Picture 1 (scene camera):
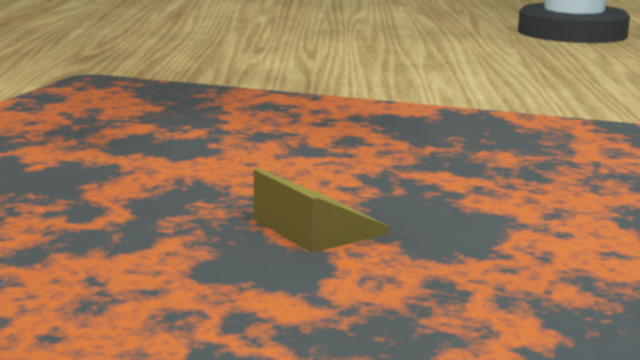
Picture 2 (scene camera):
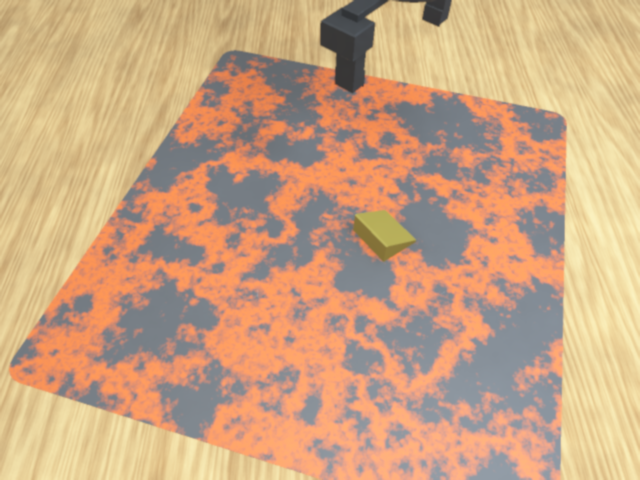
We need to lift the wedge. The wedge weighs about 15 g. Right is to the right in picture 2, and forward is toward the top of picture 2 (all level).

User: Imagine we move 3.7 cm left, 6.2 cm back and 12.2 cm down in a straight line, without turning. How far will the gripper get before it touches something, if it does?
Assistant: About 12.8 cm
